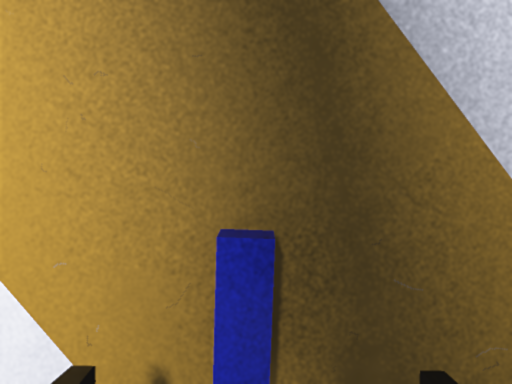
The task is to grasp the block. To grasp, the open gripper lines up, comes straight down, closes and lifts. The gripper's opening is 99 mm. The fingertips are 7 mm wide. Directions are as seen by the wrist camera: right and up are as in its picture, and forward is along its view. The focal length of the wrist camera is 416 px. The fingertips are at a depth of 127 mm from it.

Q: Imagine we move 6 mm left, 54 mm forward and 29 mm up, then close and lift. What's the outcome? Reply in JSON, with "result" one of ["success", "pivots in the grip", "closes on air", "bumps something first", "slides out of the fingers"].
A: {"result": "success"}
